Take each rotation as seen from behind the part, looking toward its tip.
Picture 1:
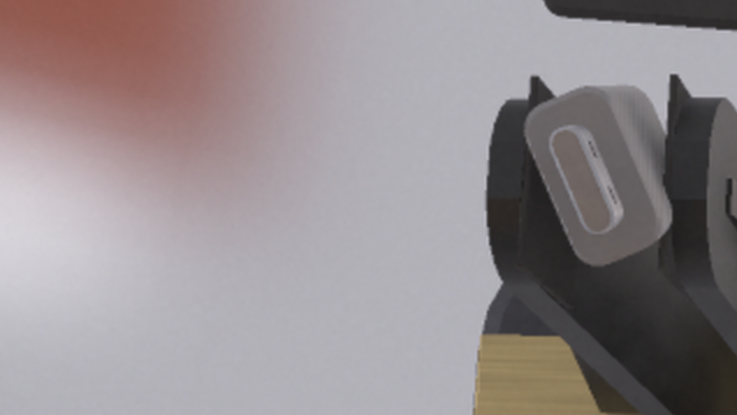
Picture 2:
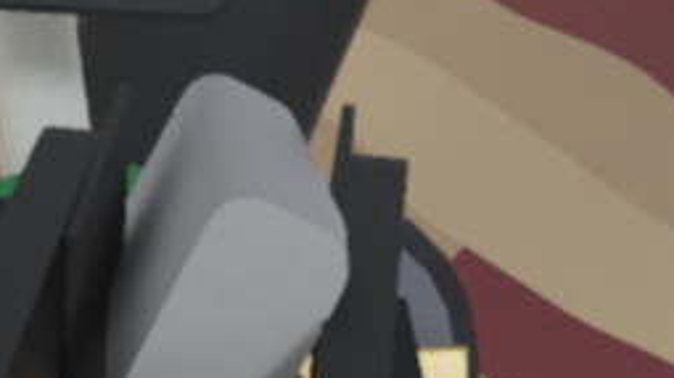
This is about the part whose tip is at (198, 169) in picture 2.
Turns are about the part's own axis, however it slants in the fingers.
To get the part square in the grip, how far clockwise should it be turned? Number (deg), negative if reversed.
-23
